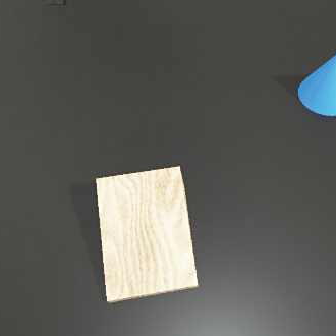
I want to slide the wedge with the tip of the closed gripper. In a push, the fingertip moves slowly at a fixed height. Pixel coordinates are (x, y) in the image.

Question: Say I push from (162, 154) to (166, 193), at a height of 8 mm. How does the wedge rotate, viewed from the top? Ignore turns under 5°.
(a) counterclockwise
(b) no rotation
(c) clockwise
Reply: c
